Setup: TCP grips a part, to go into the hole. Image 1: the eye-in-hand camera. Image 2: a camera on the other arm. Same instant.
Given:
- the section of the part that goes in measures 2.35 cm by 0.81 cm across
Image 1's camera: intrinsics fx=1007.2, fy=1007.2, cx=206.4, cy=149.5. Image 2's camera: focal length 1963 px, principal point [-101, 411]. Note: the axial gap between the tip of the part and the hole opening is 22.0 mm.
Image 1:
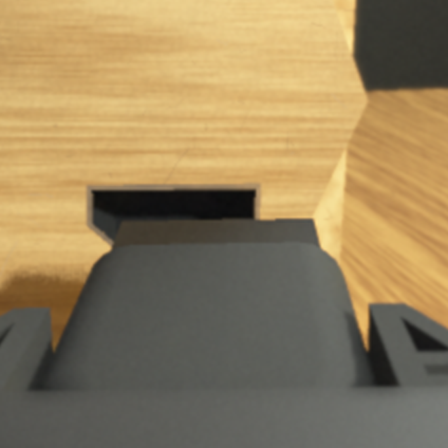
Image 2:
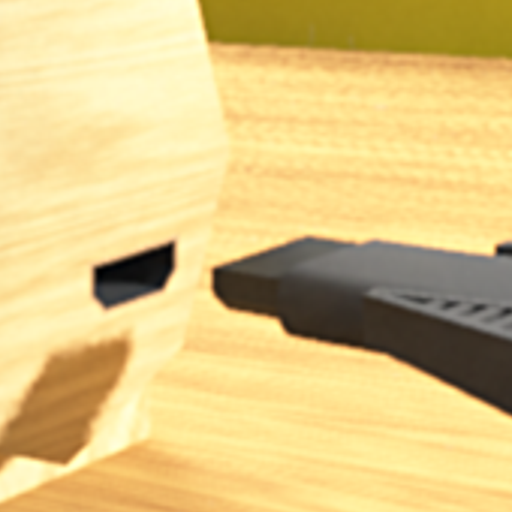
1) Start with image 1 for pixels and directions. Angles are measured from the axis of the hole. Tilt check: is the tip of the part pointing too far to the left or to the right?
right
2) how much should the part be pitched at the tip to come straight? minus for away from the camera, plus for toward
+4°
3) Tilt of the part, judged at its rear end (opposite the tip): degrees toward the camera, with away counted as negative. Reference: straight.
4°
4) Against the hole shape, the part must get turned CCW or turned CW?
CW
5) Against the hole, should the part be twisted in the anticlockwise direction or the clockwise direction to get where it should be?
clockwise
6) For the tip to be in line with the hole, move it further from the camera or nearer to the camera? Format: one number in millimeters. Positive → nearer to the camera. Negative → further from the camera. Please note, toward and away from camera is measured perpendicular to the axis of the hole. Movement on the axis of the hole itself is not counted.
-2
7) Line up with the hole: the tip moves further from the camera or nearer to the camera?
further
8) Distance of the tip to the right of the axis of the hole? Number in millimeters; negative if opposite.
5
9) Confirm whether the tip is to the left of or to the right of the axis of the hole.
right
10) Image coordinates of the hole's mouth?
[174, 216]
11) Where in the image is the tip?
[218, 250]
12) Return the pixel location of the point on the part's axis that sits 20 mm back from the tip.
[214, 309]
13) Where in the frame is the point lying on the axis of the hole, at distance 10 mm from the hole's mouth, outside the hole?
[179, 240]
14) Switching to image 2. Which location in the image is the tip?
[259, 274]
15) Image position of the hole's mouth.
[135, 276]
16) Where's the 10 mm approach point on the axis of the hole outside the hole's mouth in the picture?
[184, 285]
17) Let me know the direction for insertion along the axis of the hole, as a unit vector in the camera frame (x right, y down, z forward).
[-0.73, -0.19, 0.66]
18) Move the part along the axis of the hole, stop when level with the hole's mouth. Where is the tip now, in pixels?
[149, 255]
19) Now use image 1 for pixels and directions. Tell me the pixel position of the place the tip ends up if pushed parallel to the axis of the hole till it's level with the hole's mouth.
[201, 197]
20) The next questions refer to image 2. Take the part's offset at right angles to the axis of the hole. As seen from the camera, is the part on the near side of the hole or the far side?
far
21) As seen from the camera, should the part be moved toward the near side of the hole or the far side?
near
